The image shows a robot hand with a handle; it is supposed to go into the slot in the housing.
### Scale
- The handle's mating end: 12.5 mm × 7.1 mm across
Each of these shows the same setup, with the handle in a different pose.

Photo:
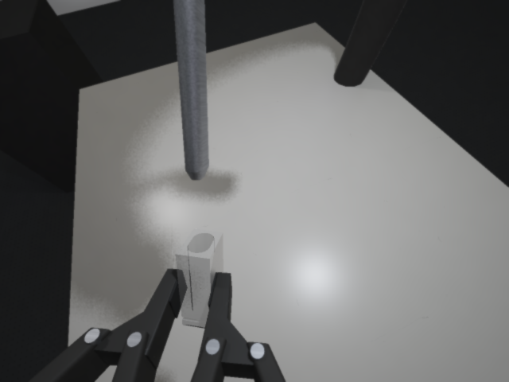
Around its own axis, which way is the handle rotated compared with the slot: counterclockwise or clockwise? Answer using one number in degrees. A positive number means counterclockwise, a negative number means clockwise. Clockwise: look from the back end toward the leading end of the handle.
0
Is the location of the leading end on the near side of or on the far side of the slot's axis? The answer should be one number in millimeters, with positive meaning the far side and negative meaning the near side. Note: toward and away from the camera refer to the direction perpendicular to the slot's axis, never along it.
0.0
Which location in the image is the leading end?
(198, 177)

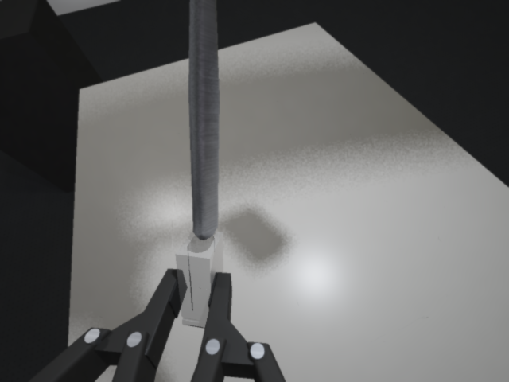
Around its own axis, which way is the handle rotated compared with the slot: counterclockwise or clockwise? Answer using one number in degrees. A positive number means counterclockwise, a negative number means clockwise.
-27
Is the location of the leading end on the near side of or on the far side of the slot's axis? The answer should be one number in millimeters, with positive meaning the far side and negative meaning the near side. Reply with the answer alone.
2.8
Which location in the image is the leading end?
(205, 236)

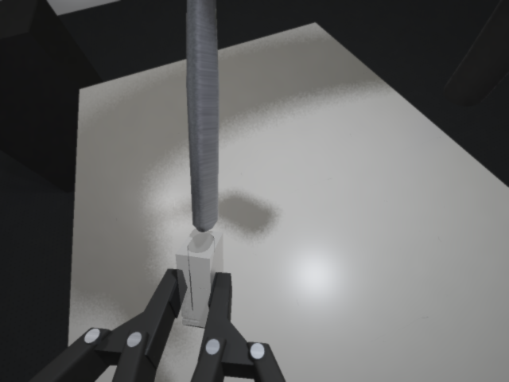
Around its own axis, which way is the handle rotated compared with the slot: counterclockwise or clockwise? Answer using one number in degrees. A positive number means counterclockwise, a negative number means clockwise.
-34
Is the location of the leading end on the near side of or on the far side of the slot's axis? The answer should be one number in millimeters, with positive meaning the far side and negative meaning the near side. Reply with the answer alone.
5.5
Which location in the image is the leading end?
(205, 228)

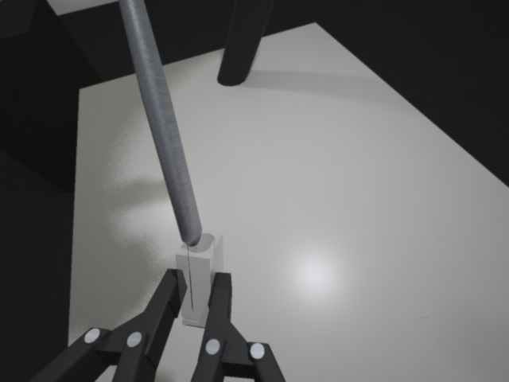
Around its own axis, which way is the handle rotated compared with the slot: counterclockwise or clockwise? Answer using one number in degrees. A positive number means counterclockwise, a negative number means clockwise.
2
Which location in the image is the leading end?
(194, 241)

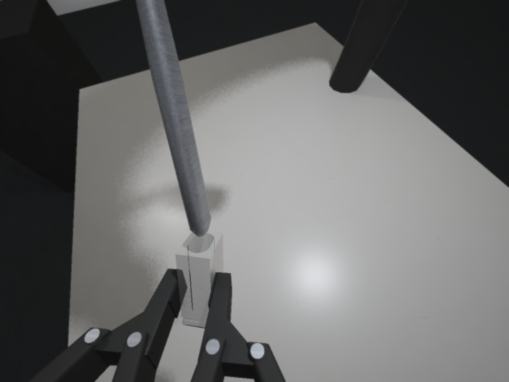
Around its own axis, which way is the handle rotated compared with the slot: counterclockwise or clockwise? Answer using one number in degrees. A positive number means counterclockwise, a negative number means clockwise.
0
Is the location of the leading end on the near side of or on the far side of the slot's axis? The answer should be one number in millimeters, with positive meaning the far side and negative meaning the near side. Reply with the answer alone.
-2.8
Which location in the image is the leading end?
(202, 231)

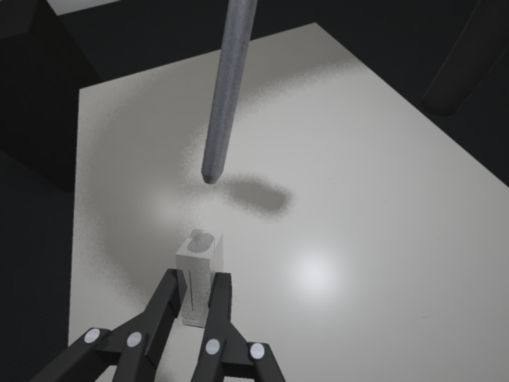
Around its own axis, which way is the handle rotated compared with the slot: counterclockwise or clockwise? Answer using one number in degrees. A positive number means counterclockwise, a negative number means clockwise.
2
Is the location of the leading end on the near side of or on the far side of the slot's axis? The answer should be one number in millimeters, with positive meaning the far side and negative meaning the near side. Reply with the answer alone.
-3.2
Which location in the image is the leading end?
(210, 181)
